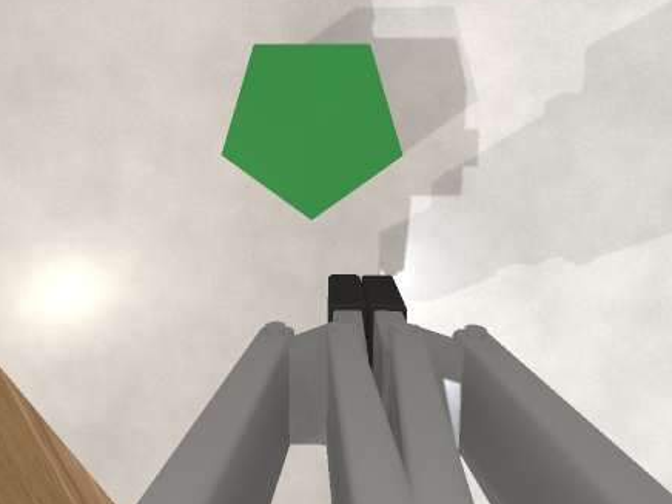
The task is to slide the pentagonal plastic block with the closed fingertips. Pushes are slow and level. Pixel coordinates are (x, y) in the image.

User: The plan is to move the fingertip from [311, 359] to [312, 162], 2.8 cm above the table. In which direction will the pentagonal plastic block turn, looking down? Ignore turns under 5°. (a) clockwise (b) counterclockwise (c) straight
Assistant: c
